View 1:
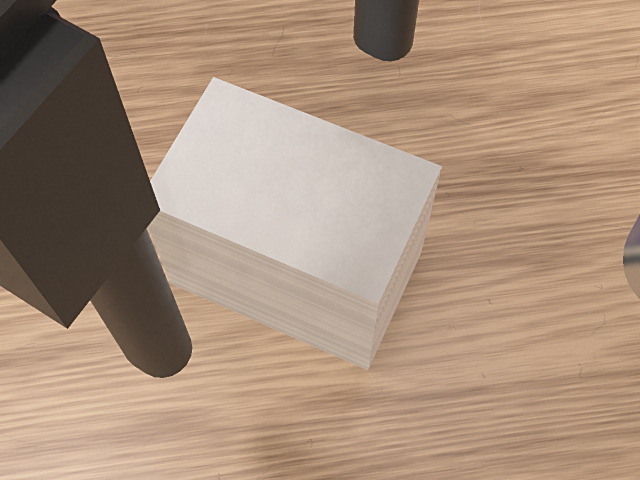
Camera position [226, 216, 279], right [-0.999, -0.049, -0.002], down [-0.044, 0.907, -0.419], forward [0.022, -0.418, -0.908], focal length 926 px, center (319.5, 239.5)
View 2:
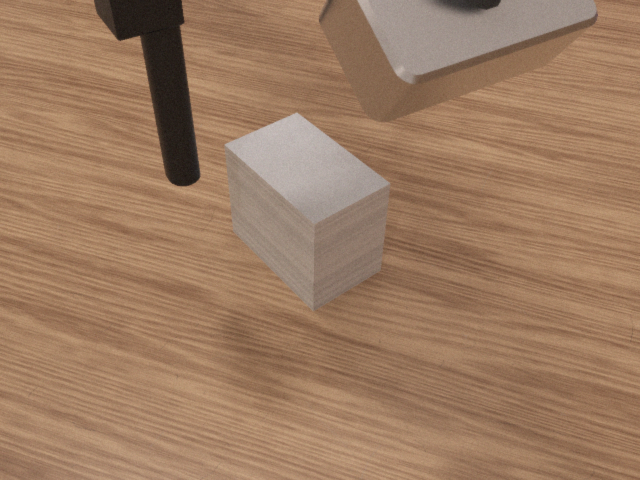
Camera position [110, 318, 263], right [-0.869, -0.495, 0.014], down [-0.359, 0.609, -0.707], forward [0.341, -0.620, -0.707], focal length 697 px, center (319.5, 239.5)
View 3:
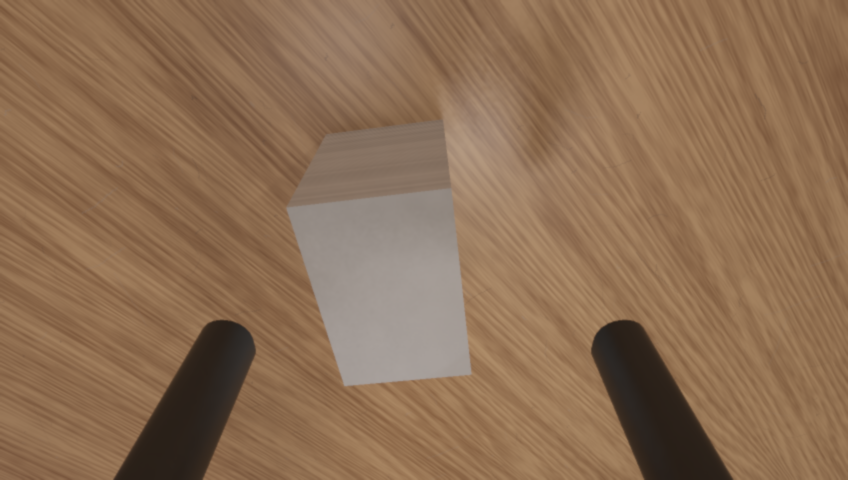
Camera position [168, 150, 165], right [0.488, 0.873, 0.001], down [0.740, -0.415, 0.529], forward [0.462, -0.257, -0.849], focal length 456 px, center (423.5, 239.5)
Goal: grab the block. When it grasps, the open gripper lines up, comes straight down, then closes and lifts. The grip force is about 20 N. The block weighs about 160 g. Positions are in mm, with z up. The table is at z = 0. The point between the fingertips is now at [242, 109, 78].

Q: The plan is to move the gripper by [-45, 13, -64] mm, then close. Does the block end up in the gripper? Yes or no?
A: No

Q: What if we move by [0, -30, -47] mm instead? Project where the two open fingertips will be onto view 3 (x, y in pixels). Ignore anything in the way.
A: [233, 276] and [472, 276]

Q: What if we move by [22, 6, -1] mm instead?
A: [324, 379] and [633, 379]

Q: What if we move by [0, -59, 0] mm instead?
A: [100, 411] and [397, 410]
